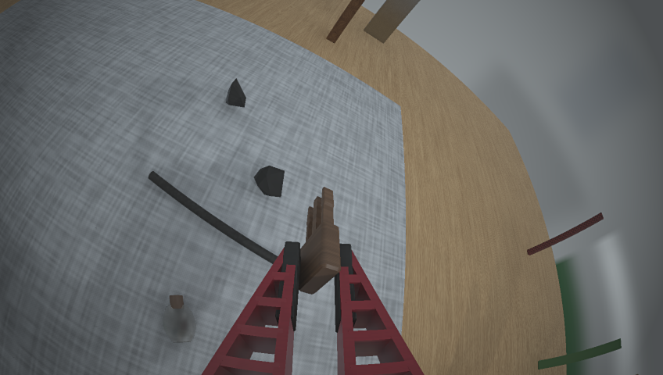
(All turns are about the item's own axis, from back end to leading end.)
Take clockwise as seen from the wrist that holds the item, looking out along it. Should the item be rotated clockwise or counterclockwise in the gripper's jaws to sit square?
counterclockwise
